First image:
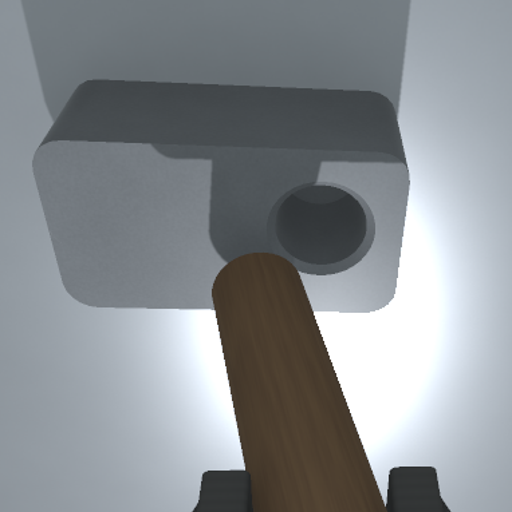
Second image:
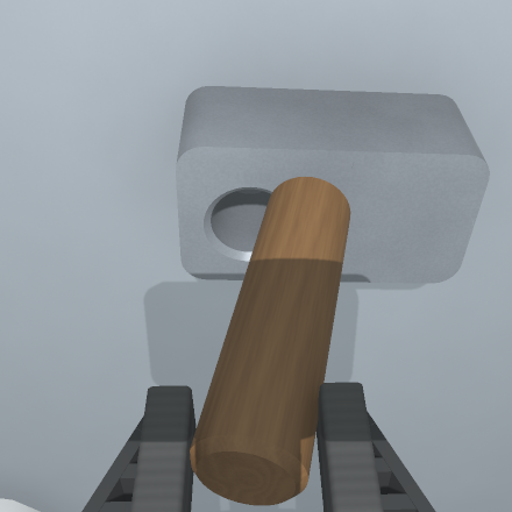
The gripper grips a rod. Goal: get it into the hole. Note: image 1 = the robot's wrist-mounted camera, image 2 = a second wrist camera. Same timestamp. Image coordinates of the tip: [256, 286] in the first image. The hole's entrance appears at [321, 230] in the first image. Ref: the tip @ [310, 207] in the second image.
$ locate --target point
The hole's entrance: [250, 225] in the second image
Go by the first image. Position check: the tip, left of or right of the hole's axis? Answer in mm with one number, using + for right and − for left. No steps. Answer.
-15.6
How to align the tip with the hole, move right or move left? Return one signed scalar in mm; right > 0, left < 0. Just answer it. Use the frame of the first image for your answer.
+15.6
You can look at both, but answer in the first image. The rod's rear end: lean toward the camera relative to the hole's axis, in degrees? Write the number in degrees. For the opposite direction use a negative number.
+2.7
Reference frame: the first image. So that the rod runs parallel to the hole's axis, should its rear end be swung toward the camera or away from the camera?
away
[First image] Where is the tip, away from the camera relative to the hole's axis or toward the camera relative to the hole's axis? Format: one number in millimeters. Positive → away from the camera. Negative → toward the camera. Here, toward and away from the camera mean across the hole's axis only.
+12.9
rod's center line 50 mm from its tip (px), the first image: [295, 425]
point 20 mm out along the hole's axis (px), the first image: [322, 277]
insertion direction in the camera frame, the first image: [-0.04, -0.67, 0.74]
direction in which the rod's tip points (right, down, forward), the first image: [-0.25, -0.63, 0.73]
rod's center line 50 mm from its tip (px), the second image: [277, 344]
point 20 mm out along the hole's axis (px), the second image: [250, 270]
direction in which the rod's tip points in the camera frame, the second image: [0.17, -0.68, 0.71]
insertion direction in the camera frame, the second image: [-0.04, -0.67, 0.74]
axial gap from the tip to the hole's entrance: 7.3 mm
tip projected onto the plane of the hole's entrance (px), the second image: [308, 192]
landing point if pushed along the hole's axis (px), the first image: [257, 270]
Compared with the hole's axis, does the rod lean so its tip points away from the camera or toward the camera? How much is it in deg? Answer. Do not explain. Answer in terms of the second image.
toward, 1.0 deg
